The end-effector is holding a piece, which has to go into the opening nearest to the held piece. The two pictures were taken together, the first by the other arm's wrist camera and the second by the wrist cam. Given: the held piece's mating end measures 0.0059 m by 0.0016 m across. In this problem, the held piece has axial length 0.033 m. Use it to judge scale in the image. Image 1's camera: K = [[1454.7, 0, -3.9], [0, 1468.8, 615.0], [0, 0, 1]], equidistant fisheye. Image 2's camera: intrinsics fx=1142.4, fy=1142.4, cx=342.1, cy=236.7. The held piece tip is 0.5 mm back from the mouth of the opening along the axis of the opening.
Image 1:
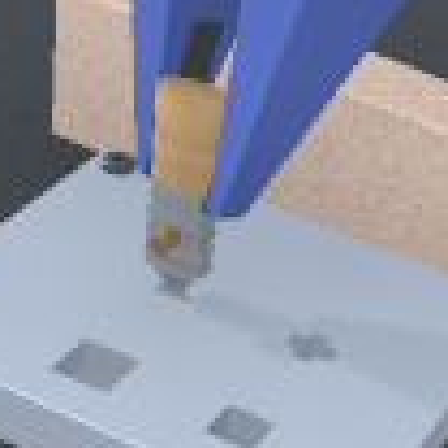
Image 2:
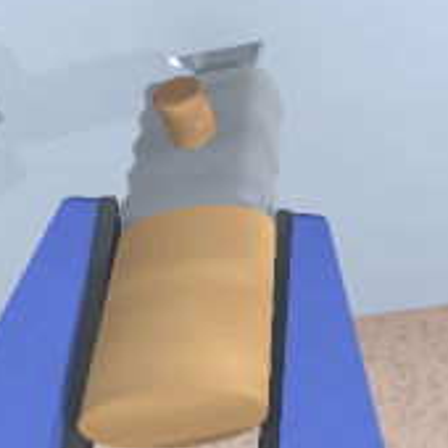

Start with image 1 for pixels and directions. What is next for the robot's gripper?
It's lined up and straight, so slide it straight in.
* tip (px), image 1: (174, 289)
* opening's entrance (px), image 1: (175, 291)
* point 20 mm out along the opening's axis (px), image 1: (187, 175)
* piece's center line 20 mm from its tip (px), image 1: (186, 173)
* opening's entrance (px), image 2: (221, 64)
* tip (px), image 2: (219, 65)
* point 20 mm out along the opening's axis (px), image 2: (196, 250)
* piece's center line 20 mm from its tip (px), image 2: (194, 253)
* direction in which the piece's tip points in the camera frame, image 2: [0.01, -0.72, 0.69]
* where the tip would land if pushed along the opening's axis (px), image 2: (220, 61)
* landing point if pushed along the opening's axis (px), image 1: (174, 292)
